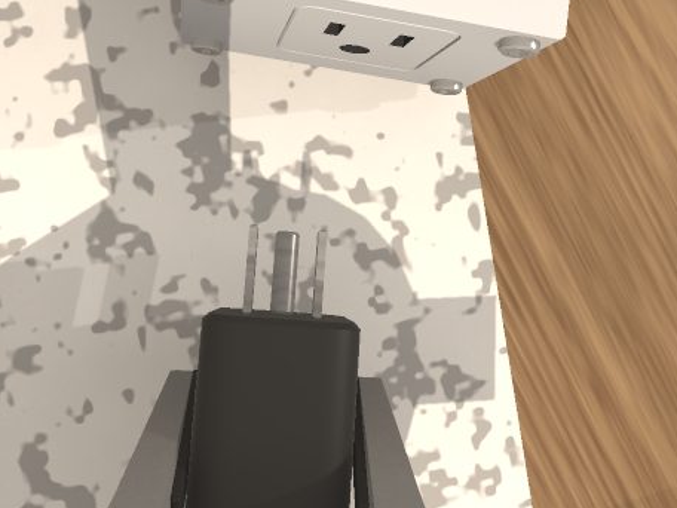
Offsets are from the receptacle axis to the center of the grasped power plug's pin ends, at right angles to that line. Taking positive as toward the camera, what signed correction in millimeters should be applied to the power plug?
+7 mm
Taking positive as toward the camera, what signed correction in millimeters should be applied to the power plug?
+7 mm
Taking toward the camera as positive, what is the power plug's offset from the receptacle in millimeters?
-7 mm
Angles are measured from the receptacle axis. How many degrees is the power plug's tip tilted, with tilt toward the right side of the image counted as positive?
-3.5°
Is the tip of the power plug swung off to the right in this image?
No.
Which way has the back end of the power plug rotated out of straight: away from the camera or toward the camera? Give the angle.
Toward the camera, 2.7°
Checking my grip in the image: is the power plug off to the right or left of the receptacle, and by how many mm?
Left, 9 mm
